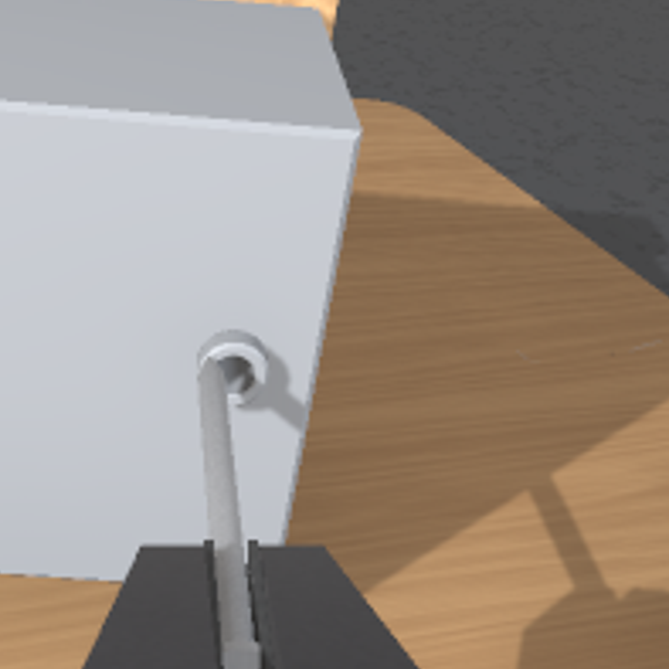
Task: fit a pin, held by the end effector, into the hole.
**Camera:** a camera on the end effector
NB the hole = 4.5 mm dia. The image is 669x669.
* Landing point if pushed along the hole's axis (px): (209, 357)
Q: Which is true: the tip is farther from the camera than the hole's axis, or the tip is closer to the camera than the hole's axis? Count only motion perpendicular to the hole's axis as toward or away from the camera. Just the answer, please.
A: Closer
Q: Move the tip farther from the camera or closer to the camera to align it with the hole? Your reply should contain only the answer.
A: Farther
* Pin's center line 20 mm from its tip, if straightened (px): (215, 464)
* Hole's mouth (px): (233, 376)
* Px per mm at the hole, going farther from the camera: 8.5
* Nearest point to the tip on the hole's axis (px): (233, 377)
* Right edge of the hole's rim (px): (254, 375)
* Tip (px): (209, 358)
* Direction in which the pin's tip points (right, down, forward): [0.00, -0.62, 0.79]
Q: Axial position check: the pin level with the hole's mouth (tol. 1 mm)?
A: Yes
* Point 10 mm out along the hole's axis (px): (237, 427)
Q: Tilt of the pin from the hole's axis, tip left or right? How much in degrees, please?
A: 1° left
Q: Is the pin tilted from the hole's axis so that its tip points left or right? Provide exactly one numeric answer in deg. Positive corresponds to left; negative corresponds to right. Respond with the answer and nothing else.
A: 1
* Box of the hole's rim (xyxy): [211, 357, 254, 395]
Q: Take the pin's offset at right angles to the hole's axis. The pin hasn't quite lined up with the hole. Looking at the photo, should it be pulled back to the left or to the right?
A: It should be pulled back to the right.
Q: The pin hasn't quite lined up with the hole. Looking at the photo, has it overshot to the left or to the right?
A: It has overshot to the left.
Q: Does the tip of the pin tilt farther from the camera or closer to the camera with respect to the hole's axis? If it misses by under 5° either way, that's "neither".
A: neither
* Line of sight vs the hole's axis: 29°
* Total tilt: 1°
